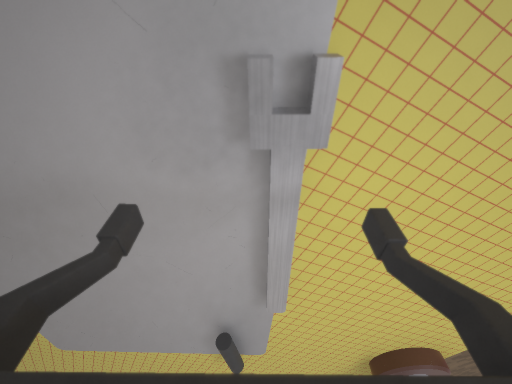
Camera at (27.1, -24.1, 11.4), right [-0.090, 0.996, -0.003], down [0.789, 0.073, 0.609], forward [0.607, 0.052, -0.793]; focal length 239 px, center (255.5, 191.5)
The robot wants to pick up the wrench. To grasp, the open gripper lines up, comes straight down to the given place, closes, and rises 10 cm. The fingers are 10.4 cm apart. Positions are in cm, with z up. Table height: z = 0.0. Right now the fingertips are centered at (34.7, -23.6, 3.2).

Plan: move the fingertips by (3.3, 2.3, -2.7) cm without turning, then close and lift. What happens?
It's held firmly, and lifts cleanly.

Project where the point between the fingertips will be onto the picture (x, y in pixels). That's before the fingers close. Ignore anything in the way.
(285, 226)
